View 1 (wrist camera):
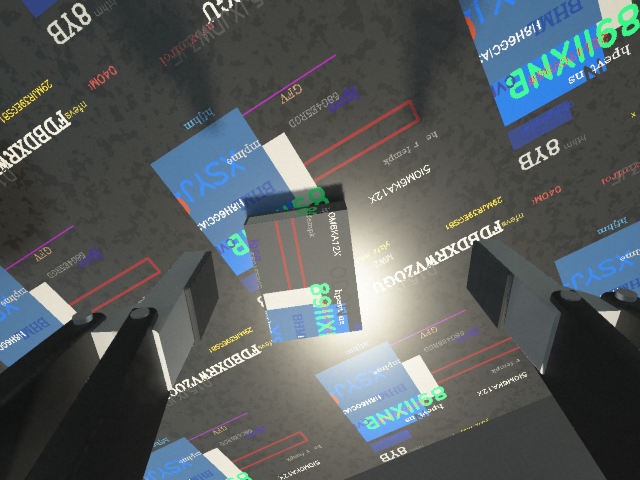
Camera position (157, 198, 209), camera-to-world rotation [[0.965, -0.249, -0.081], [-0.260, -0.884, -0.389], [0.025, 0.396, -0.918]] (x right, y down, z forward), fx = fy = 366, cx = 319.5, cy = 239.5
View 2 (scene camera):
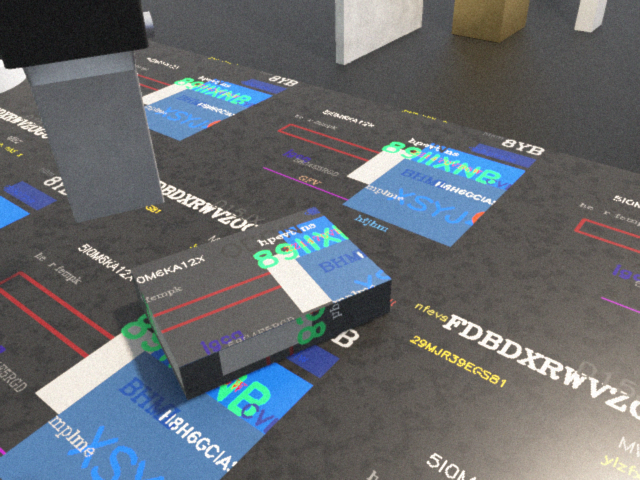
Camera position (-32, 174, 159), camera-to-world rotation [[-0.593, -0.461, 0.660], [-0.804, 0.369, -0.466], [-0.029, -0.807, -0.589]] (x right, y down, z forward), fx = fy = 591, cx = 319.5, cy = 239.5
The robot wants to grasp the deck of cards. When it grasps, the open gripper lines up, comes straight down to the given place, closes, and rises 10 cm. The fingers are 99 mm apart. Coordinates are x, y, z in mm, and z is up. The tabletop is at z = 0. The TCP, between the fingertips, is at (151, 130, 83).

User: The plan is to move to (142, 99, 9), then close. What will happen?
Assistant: It's held firmly, and lifts cleanly.
